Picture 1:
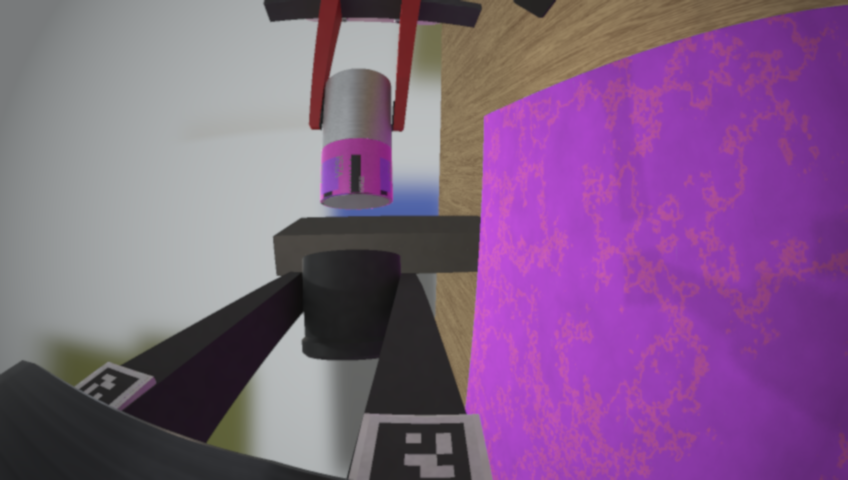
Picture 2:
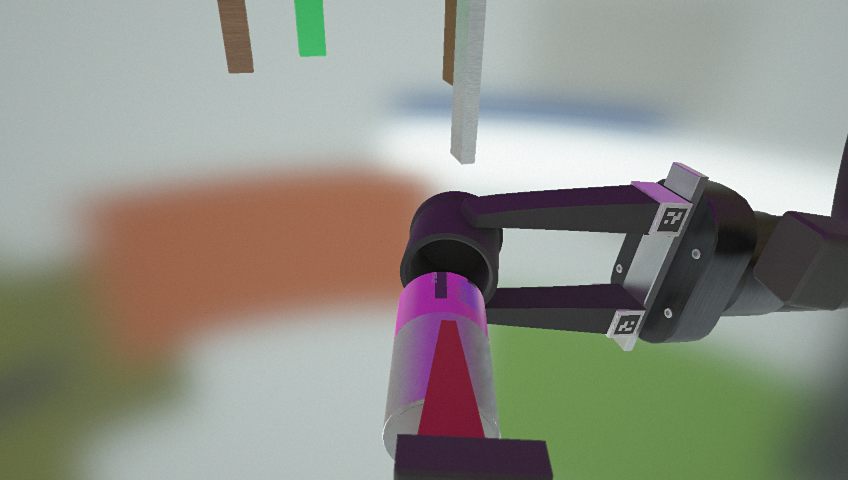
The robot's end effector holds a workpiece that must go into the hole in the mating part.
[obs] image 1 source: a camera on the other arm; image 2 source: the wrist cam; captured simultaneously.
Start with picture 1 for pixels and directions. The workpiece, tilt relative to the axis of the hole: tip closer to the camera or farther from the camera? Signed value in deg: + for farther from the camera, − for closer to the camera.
6
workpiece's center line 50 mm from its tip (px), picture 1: [357, 104]
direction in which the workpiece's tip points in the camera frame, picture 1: [0.04, 1.00, -0.06]
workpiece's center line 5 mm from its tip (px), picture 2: [441, 315]
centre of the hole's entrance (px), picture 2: [448, 276]
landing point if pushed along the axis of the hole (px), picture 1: [357, 258]
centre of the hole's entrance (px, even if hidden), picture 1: [351, 258]
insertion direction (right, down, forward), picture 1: [0.06, 0.98, -0.17]
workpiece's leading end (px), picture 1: [356, 202]
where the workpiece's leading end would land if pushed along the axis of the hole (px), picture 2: [448, 271]
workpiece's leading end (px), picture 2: [441, 307]
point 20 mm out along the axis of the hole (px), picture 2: [443, 304]
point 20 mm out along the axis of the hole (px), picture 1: [350, 214]
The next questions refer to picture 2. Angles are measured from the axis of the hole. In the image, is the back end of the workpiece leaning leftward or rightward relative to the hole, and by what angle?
Rightward, 6°
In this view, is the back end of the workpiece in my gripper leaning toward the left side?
No
